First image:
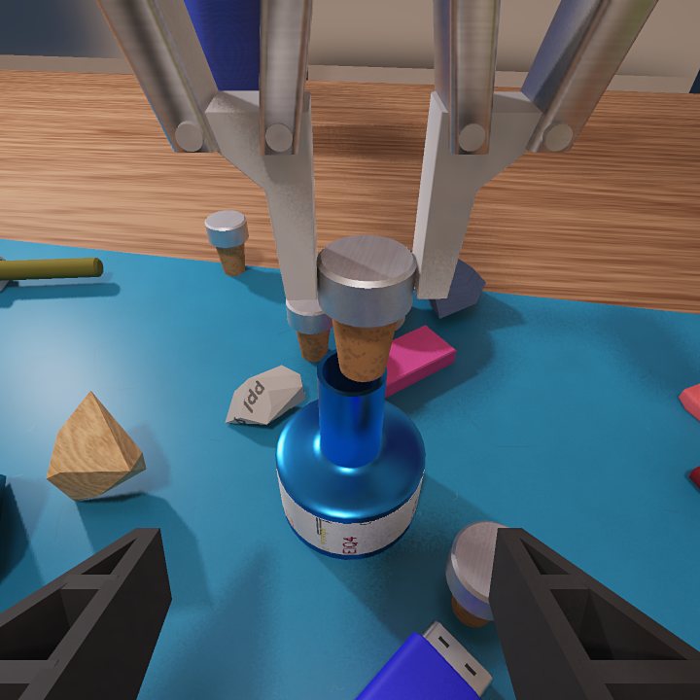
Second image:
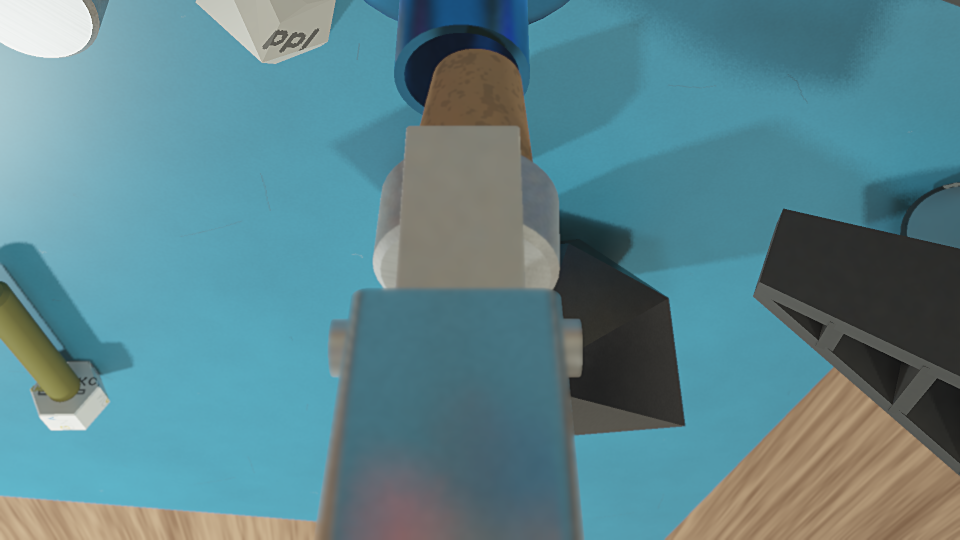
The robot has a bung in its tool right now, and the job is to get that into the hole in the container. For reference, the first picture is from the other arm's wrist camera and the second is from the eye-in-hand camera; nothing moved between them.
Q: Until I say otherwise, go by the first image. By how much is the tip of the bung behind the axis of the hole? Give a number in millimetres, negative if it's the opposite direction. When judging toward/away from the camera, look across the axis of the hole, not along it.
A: -2

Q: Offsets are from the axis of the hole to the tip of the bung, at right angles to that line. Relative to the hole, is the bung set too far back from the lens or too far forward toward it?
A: Too far forward toward the lens, 2 mm.

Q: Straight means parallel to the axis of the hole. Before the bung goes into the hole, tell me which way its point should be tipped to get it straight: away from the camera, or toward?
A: Away

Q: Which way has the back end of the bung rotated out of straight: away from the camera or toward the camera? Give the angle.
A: Away from the camera, 2°

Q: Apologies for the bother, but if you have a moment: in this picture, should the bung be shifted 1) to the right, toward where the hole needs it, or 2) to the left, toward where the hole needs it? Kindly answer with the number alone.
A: 2

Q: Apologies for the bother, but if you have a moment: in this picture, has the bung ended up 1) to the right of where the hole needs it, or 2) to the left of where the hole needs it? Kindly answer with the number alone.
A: 1

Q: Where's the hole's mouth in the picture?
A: (352, 370)

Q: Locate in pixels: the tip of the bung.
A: (362, 365)

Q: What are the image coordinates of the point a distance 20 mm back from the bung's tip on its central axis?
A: (365, 305)

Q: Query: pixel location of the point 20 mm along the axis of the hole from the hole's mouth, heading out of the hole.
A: (353, 314)

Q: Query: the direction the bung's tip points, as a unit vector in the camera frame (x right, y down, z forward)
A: [-0.01, 0.76, 0.65]

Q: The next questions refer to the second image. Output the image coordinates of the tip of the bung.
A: (477, 82)

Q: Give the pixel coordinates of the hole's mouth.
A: (462, 77)

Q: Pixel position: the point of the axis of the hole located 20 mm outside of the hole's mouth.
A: (459, 181)

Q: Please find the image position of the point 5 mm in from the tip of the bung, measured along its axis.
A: (475, 108)

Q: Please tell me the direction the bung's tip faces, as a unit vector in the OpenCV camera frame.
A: [0.04, -0.81, 0.58]

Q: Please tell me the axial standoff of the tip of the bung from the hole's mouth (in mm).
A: 4

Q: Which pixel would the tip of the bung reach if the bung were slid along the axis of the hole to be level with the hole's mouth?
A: (477, 63)

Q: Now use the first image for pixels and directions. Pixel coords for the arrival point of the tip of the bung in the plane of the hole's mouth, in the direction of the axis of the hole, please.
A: (362, 375)

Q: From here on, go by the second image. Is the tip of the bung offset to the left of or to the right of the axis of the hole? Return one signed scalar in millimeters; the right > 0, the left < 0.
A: 2

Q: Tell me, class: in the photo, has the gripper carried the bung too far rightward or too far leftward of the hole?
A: It has carried it too far rightward.

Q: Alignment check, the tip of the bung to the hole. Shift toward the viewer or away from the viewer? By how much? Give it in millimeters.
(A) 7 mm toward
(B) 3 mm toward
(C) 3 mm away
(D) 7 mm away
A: C

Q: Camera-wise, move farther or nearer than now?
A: Farther
